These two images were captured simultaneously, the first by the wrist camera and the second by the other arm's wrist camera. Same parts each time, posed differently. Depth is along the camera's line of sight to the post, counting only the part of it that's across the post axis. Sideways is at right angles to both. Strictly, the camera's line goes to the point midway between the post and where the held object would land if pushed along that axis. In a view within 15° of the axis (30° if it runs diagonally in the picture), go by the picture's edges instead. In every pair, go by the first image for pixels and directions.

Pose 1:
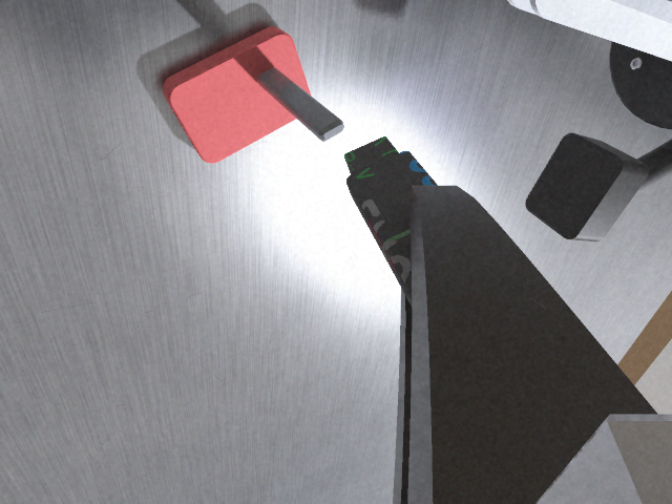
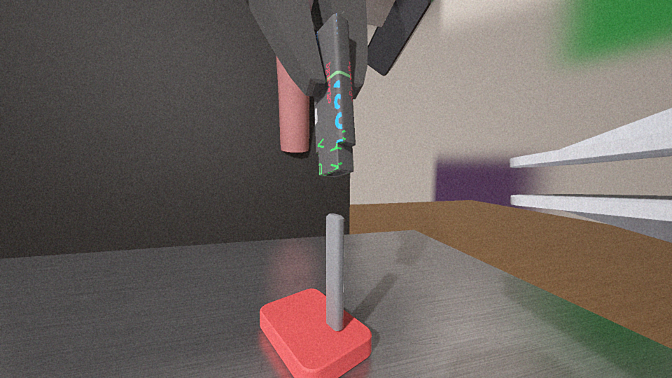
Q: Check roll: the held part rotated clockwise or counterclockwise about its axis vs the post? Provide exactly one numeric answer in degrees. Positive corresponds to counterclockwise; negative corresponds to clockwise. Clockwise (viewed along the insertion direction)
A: 2
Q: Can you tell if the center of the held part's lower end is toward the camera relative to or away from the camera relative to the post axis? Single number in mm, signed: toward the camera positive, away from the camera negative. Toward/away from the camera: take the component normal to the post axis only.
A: -1

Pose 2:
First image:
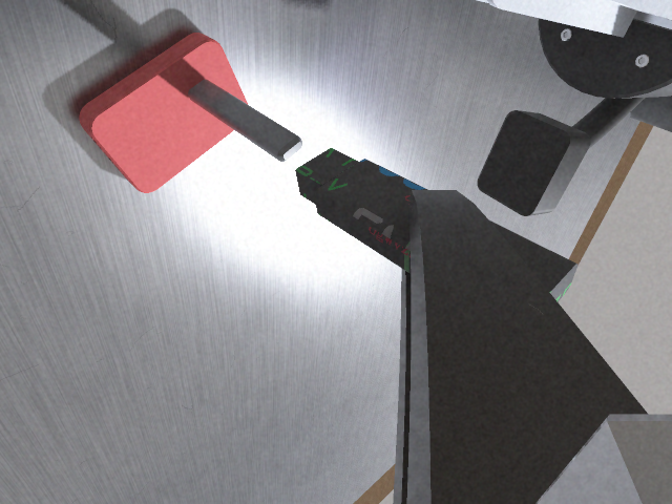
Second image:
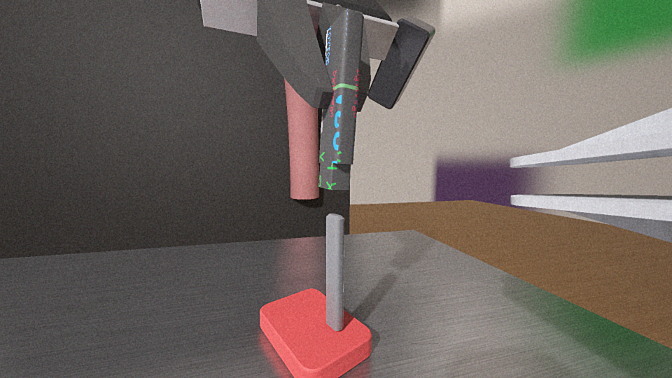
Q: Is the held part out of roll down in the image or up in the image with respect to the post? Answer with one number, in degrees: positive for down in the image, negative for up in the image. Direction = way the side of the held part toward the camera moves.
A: -12
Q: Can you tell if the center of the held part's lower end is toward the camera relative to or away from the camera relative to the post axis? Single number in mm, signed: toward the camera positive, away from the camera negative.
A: 1

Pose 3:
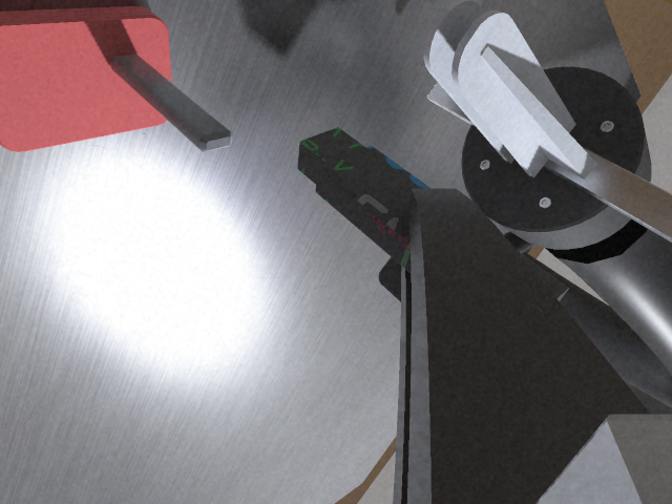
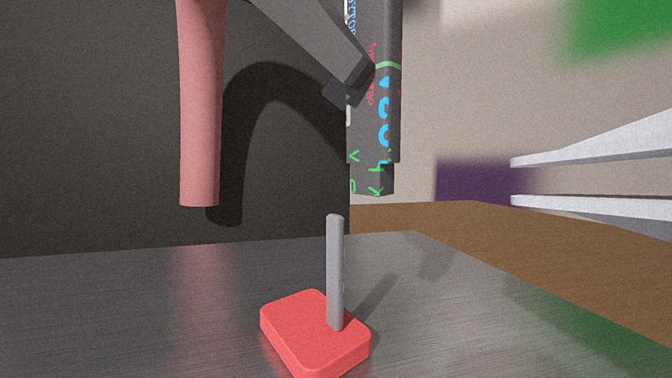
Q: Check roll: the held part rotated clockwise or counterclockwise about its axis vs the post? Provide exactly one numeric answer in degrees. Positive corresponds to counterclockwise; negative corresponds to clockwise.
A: 5
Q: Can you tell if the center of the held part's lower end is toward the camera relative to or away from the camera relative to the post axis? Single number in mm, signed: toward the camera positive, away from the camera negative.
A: -18

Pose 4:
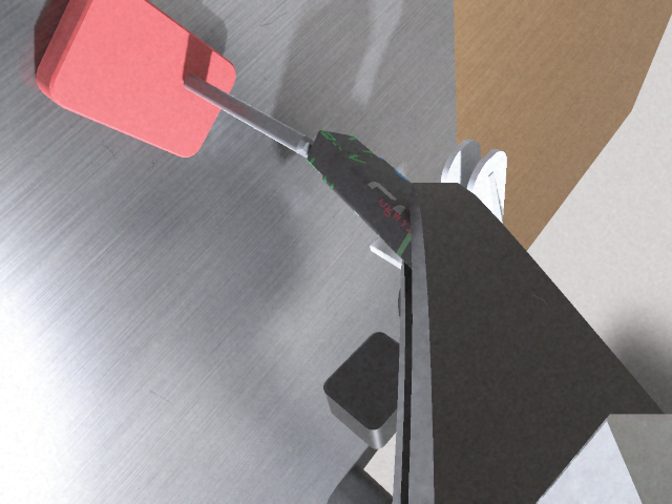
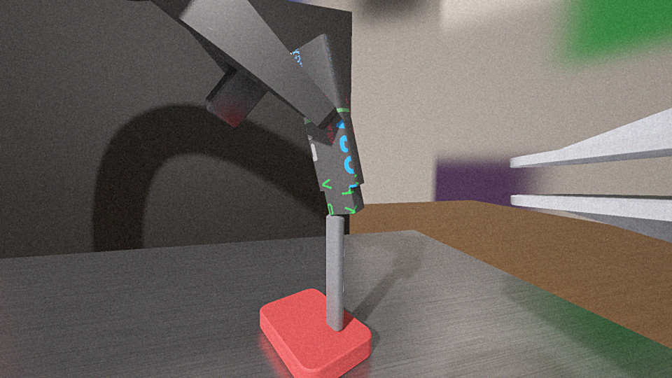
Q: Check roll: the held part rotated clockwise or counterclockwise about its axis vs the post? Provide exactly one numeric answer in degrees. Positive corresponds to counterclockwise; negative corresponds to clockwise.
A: 19
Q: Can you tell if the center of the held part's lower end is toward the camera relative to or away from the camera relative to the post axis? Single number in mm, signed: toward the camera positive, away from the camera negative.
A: -5

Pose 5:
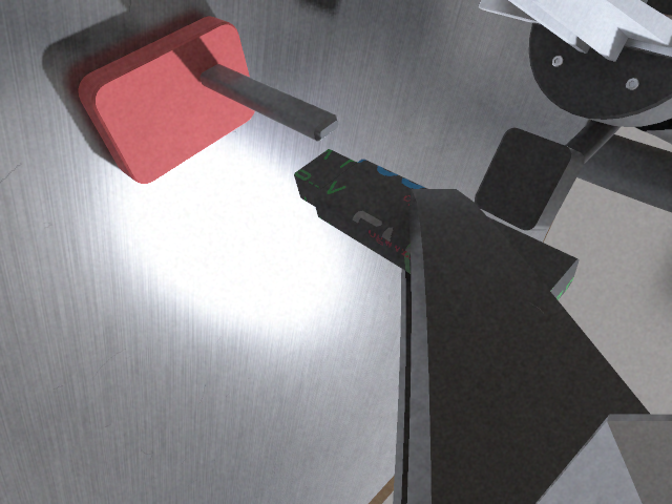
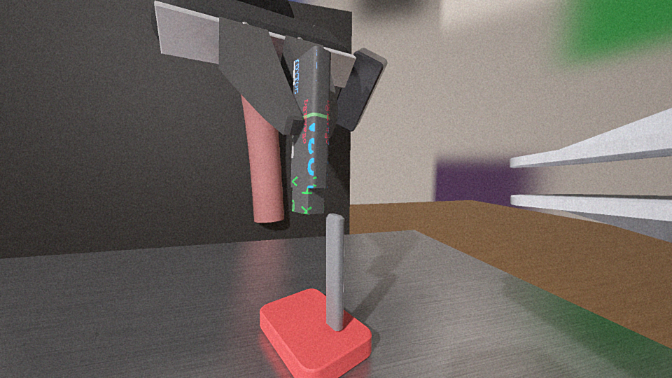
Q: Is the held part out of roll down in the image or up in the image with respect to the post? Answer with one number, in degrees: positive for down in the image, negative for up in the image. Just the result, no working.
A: 1
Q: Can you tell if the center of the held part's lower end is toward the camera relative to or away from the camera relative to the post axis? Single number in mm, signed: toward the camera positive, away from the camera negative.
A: -2

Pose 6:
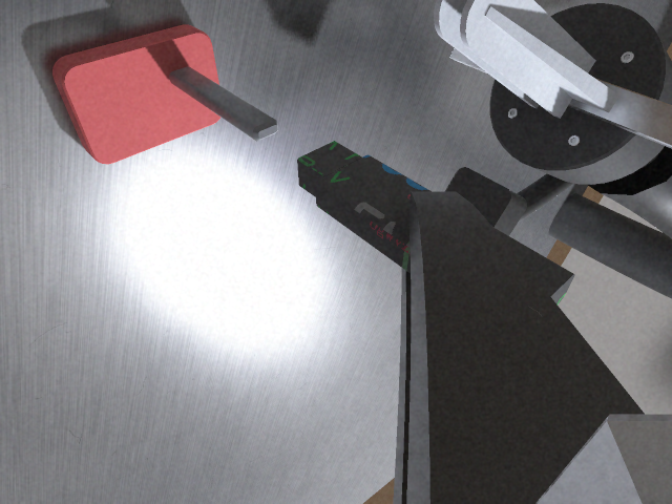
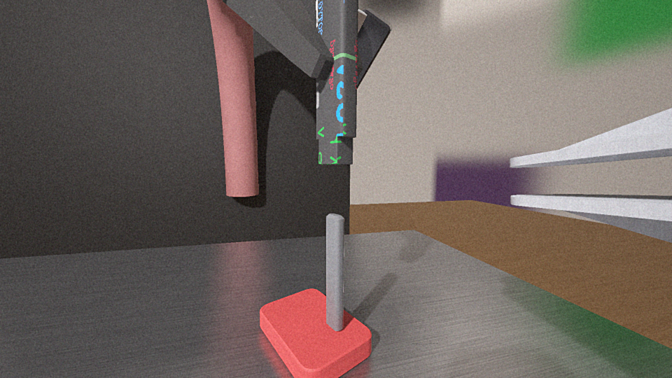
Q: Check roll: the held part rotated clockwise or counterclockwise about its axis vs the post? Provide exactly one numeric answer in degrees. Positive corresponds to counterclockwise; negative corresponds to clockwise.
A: 0
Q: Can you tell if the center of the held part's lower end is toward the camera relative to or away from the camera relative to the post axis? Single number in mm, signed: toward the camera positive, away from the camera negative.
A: 0
